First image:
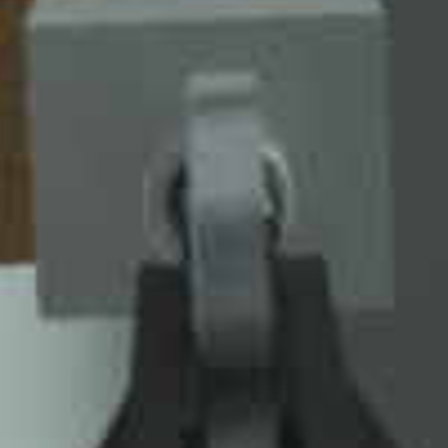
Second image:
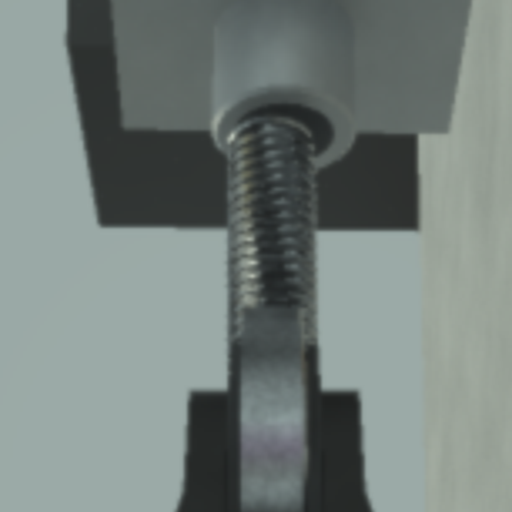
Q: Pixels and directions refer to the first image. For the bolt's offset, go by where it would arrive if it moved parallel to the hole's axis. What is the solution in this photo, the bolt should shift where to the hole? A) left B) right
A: A
